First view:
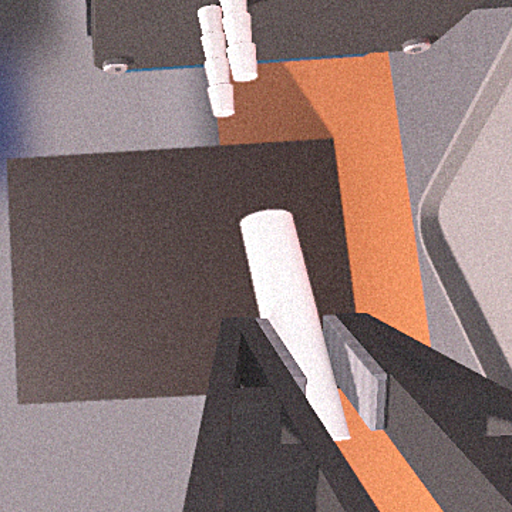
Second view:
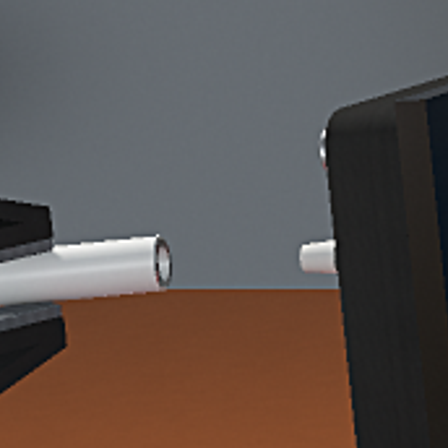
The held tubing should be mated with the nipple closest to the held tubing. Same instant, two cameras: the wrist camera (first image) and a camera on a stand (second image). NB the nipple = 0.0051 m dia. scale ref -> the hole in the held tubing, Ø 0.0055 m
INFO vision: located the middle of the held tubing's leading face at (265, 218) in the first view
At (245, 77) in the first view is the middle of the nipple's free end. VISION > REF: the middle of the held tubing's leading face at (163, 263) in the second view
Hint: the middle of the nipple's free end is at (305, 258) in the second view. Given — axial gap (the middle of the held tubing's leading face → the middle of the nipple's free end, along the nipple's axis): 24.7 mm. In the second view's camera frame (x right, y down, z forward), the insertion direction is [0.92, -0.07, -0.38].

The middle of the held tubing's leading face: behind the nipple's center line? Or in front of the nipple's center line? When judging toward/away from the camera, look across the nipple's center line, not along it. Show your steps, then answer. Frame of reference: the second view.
The second view: leading end at (163, 263), nipple at (305, 258)
The first view: leading end at (265, 218), nipple at (245, 77)
Let g be the gap along the axis, d the offset away from the second view's camera, and s the offset downward in the second view
s ≈ -0.1 mm
In the second view it looks 21.6 mm out along the axis: 0.9 g - 0.43 d = 21.6
In the first view it looks 23.8 mm out along the axis: 0.94 g + 0.34 d + 0.03 s = 23.8
Solving: g = 24.8 mm, d = 1.6 mm
So: behind
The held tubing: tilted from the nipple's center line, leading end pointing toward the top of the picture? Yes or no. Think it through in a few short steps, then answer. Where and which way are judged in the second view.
Leading end at (163, 263)
20 mm back along its center line: (39, 275)
If it were straight, that would be at (50, 267)
The difference has a component of 7.5 px toward the bottom of the picture
At about 6.48 px/mm, that's 7.5 / 6.48 = 1.2 mm
Its rear end leans asin(1.2 / 20) = 3° that way, so its leading end points toward the top of the picture
So: yes
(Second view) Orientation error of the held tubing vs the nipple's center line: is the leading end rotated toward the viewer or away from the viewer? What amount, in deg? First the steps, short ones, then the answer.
Leading end at (163, 263)
20 mm back along its center line: (39, 275)
If it were straight, that would be at (50, 267)
The difference has a component of 13.9 px toward the viewer
At about 3.46 px/mm, that's 13.9 / 3.46 = 4.0 mm
Its rear end leans asin(4.0 / 20) = 12° that way, so its leading end points away from the viewer
So: 12° away
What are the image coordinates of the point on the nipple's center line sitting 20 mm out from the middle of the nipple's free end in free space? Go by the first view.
(262, 188)
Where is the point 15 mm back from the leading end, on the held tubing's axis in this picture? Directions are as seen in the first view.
(287, 309)
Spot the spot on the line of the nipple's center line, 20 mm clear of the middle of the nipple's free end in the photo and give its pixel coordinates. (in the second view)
(186, 263)
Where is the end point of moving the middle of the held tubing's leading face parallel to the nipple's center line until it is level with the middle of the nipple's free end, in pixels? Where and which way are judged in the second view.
(310, 257)
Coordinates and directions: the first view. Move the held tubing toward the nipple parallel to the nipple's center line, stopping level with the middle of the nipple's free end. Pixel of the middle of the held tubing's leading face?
(244, 80)
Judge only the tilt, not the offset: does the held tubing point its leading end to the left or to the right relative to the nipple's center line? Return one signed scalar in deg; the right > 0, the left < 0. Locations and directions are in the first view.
-4
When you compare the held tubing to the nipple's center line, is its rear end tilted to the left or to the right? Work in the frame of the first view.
right
